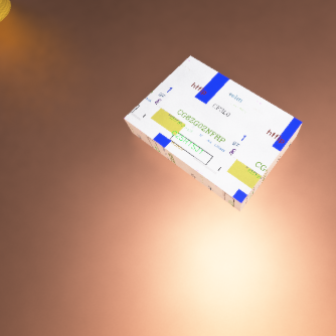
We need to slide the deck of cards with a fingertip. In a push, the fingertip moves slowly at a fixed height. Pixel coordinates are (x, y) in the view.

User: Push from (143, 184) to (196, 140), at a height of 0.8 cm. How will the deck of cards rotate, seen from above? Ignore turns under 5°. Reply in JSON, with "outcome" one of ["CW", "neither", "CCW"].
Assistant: {"outcome": "neither"}
